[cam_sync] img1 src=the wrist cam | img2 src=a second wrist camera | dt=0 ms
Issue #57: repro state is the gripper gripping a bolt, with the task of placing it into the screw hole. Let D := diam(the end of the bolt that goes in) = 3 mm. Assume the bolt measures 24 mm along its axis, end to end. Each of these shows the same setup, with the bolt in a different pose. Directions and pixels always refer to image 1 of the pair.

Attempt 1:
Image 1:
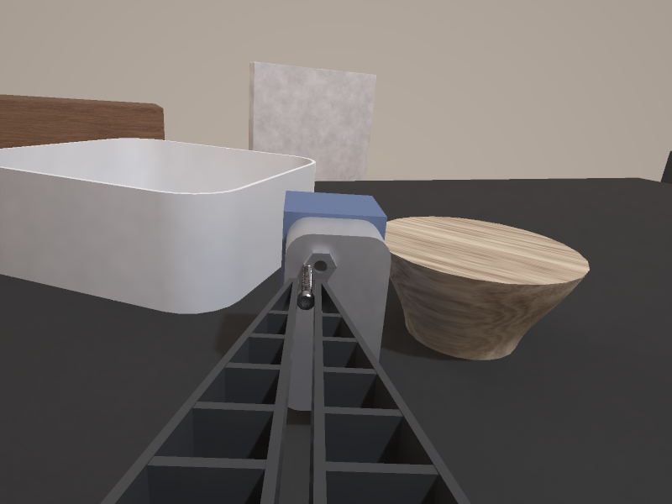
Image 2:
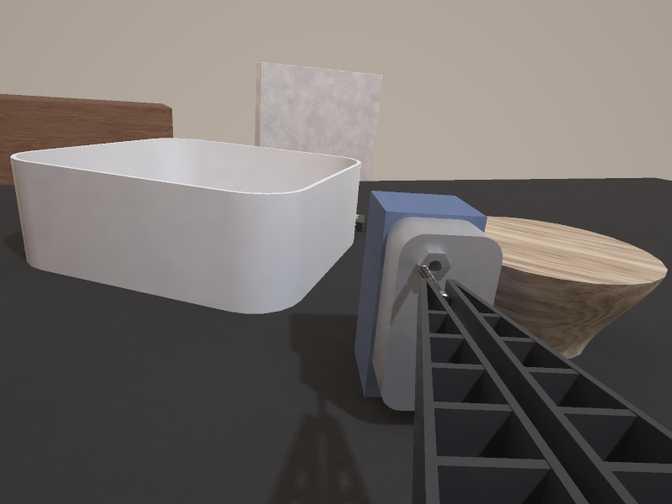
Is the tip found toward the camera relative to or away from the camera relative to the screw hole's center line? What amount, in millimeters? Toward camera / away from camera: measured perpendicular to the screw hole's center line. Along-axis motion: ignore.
0 mm

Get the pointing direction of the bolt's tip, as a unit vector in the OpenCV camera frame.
[-0.04, -0.33, 0.94]

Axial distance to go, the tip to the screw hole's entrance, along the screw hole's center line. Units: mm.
1 mm

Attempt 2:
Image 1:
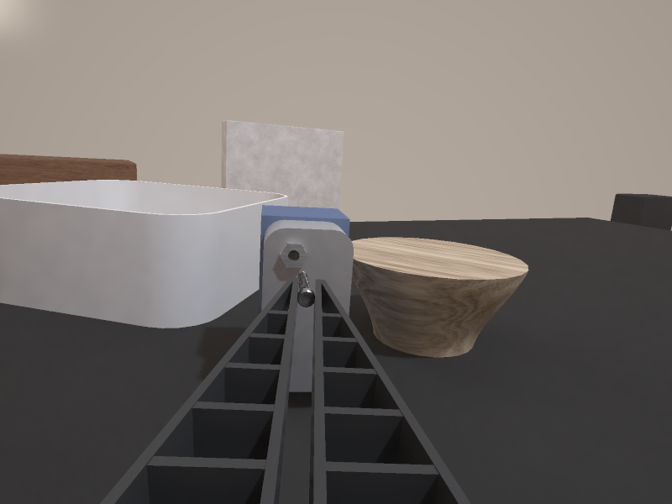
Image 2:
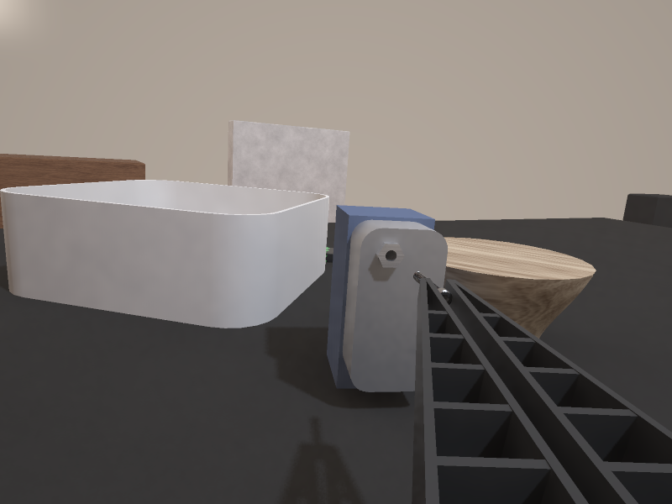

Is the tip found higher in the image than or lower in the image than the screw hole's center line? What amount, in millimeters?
0 mm

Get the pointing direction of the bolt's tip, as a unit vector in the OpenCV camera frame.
[-0.11, -0.20, 0.97]

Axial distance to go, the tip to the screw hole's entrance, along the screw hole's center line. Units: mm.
27 mm

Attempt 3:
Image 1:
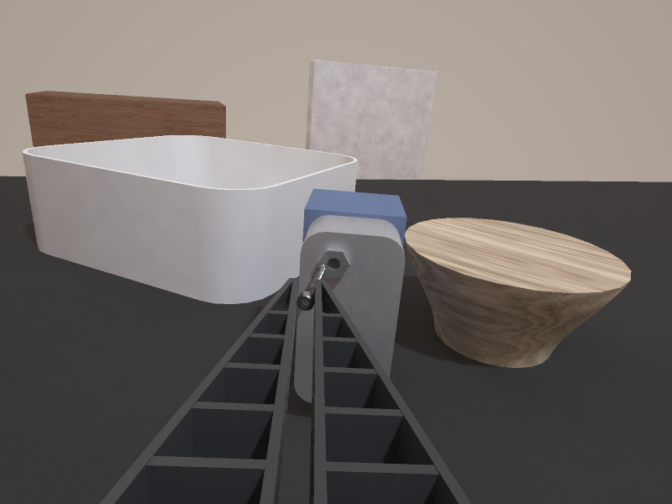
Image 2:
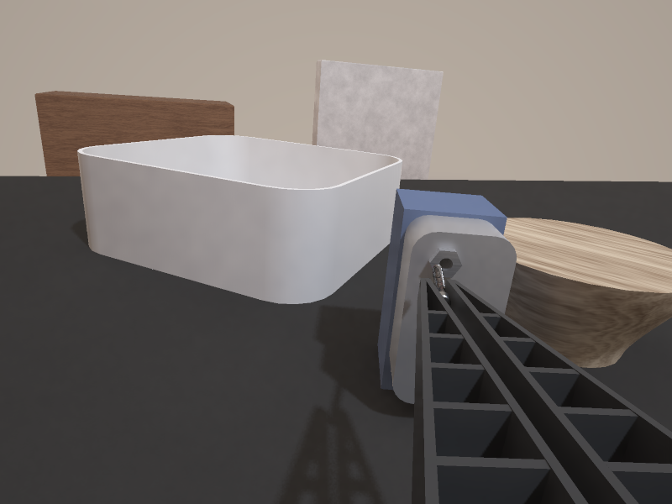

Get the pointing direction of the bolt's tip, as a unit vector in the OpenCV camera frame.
[0.15, -0.35, 0.92]

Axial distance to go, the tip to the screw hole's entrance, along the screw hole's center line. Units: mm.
4 mm

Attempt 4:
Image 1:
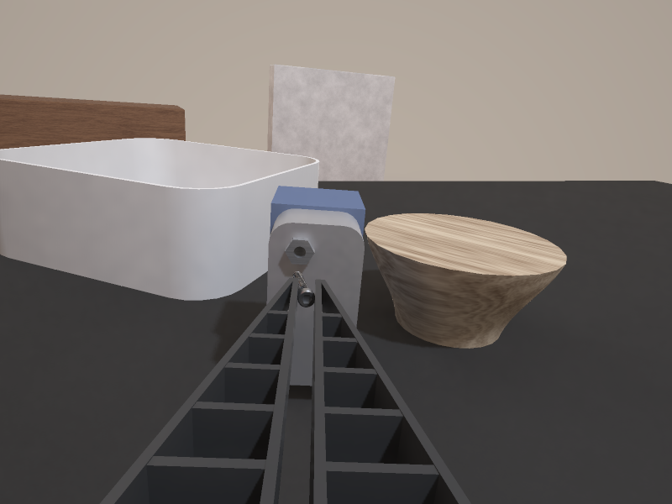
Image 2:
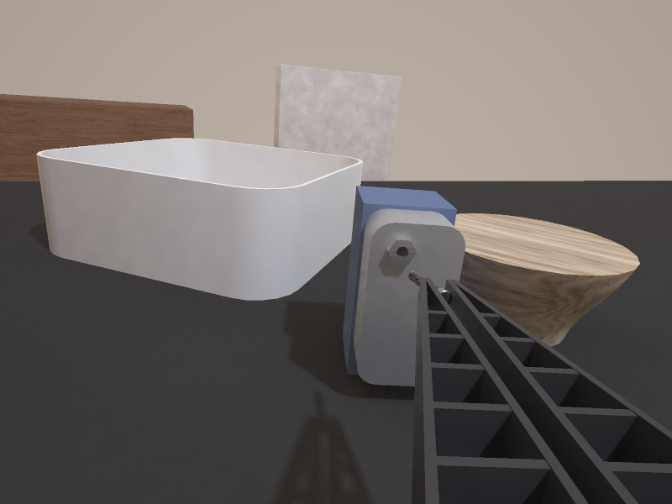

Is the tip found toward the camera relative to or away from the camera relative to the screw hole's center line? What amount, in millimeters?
1 mm away

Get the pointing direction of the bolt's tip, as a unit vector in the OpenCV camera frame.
[-0.19, -0.21, 0.96]

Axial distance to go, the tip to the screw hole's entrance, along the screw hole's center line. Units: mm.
18 mm
